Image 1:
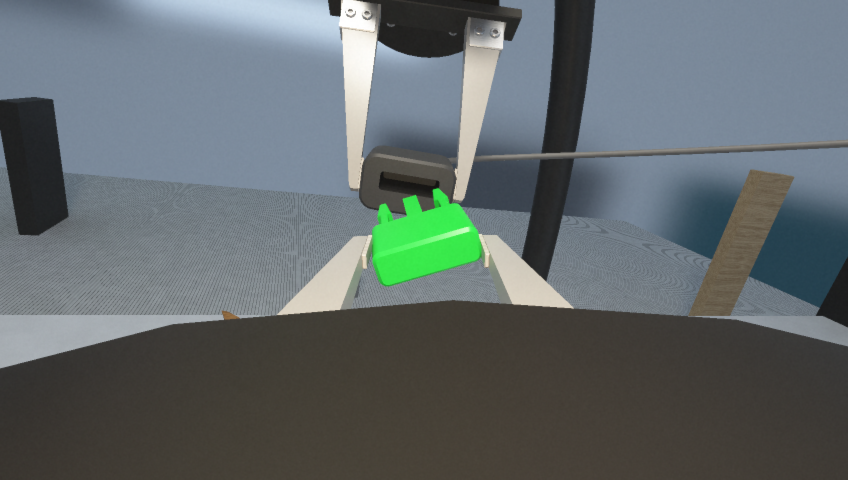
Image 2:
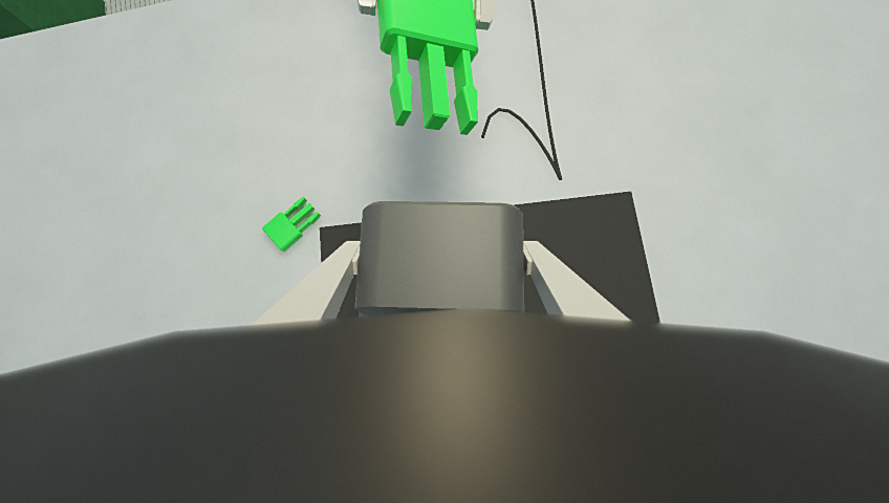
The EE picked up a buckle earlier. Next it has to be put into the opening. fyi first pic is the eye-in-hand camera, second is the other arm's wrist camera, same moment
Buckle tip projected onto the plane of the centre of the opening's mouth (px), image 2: (433, 216)
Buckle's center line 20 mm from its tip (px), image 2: (431, 63)
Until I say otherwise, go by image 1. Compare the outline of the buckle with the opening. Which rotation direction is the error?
Counterclockwise
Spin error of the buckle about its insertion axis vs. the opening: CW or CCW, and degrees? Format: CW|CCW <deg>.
CCW 24.5
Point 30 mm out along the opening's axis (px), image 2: (444, 114)
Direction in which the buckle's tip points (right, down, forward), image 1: [-0.11, -0.38, 0.92]
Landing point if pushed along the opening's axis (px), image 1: (413, 188)
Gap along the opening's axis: 28 mm
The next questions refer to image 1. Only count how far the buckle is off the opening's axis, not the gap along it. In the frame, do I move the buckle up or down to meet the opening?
up
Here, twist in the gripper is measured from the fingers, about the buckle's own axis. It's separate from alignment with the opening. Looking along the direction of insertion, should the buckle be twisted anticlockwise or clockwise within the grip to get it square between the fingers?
clockwise
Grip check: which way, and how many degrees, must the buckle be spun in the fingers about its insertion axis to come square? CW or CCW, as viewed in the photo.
CW 14.1°
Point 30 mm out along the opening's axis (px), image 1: (406, 203)
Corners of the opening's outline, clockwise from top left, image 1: (380, 170), (440, 180), (436, 199), (378, 189)
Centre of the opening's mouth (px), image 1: (409, 185)
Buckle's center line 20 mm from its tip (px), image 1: (417, 224)
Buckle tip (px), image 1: (411, 206)
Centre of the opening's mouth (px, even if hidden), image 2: (440, 215)
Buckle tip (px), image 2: (437, 123)
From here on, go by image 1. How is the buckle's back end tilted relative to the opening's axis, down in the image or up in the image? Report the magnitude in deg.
1.4 degrees down
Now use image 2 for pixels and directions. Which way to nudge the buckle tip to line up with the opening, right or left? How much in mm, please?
2 mm right
